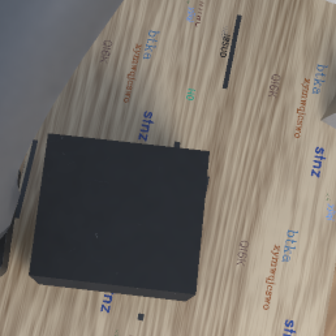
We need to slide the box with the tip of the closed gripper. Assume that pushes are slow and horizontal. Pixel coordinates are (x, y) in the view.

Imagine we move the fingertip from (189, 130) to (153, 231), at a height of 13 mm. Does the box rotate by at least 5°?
Yes
